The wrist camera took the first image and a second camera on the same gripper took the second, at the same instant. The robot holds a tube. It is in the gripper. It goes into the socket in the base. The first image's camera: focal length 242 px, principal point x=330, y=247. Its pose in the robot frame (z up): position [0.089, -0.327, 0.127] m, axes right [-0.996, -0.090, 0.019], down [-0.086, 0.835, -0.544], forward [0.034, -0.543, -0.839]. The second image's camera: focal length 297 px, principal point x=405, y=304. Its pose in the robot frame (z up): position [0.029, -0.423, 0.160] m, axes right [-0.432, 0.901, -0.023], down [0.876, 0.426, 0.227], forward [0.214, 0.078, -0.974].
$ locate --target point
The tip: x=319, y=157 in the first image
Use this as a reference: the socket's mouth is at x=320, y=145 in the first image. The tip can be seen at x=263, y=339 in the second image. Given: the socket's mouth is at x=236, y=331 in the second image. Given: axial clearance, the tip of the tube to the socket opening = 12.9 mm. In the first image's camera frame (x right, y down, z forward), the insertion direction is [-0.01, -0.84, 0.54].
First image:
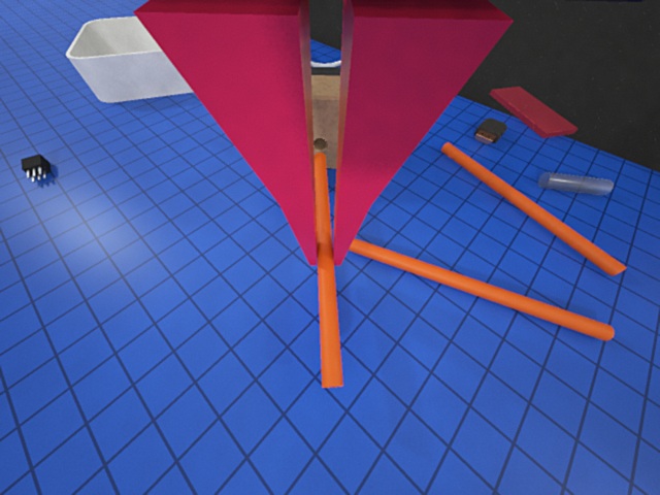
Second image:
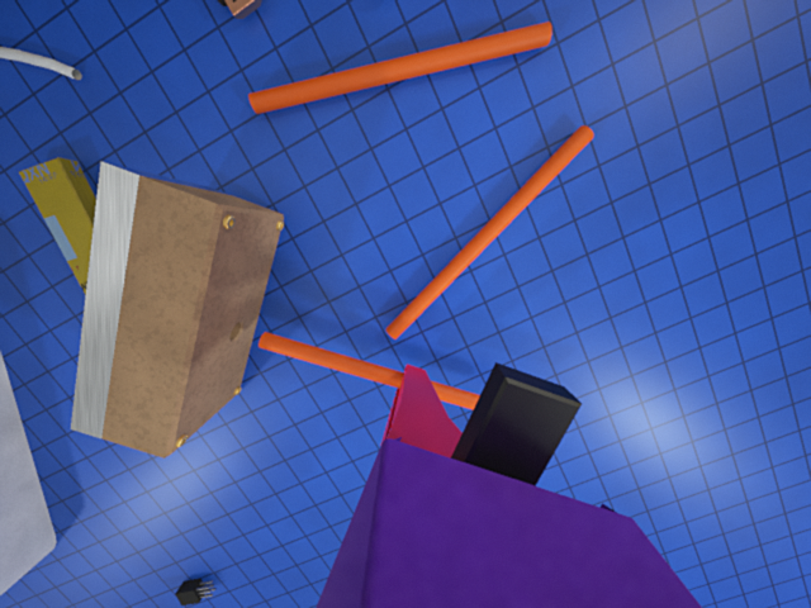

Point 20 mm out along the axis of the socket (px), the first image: x=319, y=163
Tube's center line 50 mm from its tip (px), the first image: x=322, y=212
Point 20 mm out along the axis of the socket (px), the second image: x=275, y=345
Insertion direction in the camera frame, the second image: [-0.94, -0.34, -0.06]
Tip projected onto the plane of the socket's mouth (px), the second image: x=237, y=331
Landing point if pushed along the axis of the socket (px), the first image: x=320, y=146
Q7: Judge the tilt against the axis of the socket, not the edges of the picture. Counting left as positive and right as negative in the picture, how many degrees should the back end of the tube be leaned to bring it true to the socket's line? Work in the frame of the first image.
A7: 2.9°
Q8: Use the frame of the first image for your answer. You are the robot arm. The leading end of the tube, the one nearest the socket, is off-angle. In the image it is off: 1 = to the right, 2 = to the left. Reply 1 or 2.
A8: 2
